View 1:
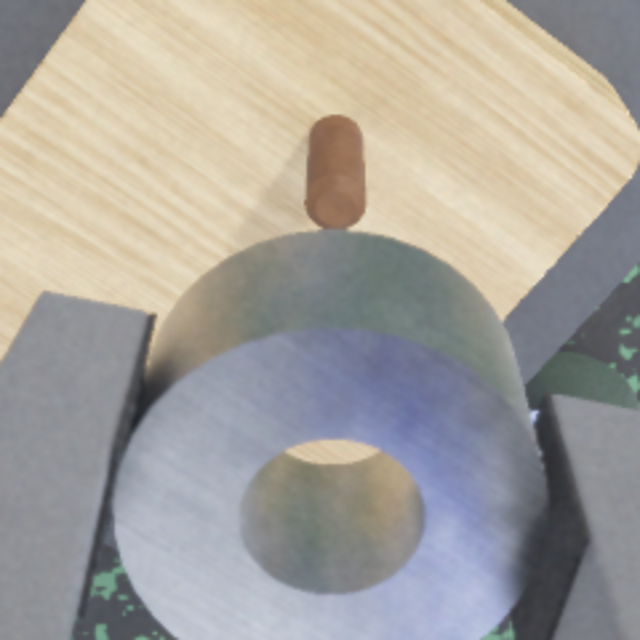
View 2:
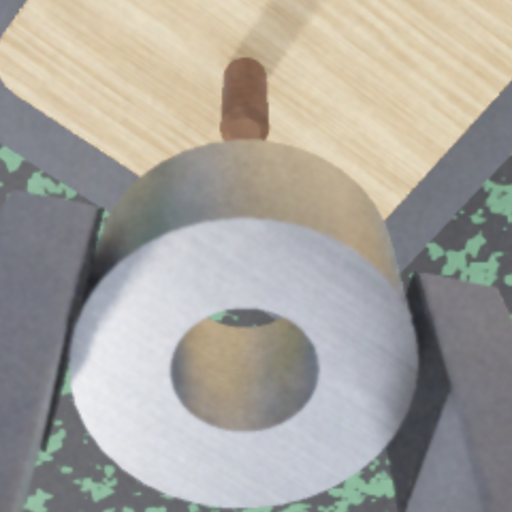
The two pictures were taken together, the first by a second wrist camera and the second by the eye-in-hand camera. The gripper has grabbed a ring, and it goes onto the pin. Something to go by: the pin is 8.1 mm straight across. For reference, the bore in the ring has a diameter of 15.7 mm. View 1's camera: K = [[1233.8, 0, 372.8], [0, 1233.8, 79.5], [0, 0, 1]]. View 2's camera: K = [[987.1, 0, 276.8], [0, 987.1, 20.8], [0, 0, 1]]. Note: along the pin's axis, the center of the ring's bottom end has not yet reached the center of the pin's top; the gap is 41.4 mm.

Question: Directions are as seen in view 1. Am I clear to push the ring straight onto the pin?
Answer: Yes. It's lined up and straight, so guide it straight on.
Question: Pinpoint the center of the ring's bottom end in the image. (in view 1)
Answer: [332, 396]
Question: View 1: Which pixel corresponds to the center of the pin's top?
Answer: [335, 207]
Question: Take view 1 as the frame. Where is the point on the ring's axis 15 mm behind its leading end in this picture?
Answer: [332, 496]
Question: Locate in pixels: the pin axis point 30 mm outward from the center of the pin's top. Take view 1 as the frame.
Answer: [335, 328]
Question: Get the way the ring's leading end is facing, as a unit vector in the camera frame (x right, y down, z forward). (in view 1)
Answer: [-0.03, -0.33, 0.94]
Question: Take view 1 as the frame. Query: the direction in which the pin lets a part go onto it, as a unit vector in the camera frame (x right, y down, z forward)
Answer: [-0.03, -0.33, 0.94]
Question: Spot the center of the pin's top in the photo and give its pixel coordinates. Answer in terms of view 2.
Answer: [244, 132]
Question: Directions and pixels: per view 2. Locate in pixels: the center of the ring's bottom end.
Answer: [245, 273]
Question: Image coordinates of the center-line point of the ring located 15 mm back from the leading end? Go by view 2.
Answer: [244, 353]
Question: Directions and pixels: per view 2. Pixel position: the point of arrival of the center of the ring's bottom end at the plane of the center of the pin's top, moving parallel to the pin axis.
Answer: [245, 127]
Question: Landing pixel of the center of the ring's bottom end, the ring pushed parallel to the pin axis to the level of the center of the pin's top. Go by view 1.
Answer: [334, 213]
